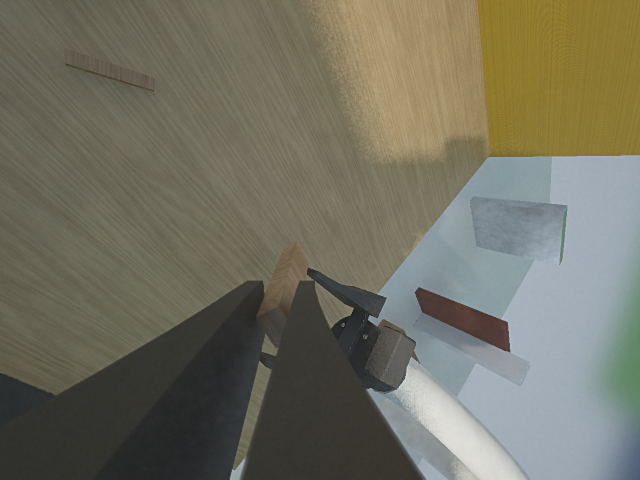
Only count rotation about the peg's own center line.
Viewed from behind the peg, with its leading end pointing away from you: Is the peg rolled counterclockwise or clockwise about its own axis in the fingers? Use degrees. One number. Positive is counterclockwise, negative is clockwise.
+28

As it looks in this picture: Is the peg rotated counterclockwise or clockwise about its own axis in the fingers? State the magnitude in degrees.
28° counterclockwise

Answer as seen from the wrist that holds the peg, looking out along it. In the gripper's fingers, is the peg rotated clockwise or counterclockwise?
Counterclockwise

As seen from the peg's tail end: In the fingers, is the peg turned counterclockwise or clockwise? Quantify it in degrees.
28° counterclockwise
